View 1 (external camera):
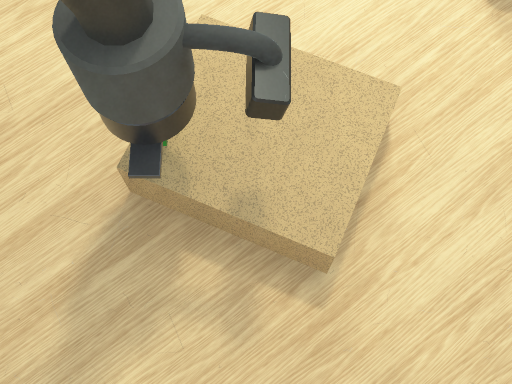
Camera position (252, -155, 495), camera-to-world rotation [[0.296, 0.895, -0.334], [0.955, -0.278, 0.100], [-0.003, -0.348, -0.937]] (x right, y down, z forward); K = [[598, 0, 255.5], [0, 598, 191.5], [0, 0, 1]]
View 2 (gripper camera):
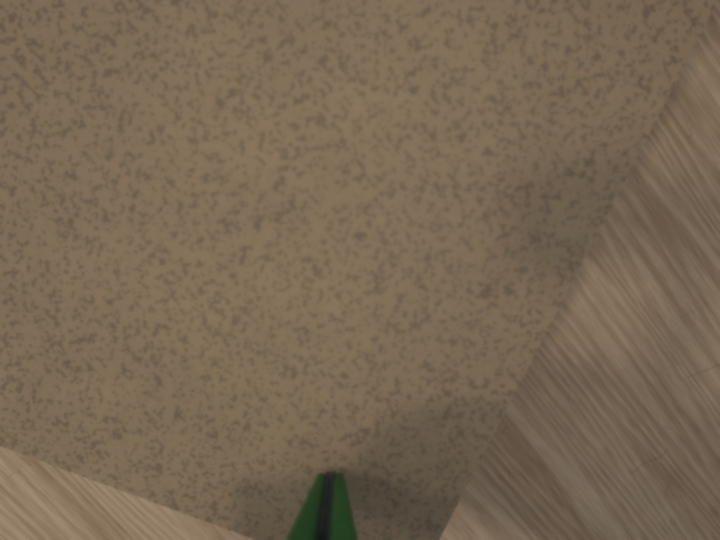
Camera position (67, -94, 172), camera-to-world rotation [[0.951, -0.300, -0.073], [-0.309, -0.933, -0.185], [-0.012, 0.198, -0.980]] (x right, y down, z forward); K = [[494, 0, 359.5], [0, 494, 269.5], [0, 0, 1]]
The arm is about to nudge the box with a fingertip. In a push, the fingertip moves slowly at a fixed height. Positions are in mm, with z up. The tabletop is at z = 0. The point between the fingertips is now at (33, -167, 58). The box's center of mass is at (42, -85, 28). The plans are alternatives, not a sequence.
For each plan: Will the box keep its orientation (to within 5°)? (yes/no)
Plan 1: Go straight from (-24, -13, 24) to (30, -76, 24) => yes
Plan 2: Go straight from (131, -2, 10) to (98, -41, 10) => yes
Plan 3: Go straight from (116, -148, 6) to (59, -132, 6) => no
